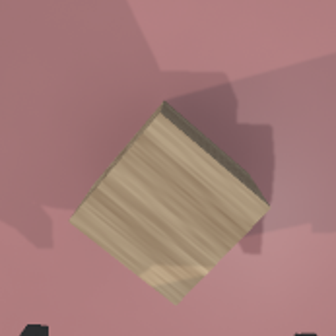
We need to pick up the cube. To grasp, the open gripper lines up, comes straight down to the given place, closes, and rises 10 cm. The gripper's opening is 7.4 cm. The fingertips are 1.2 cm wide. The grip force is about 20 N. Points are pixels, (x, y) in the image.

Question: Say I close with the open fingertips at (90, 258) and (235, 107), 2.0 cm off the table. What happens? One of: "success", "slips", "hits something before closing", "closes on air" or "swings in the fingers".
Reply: success
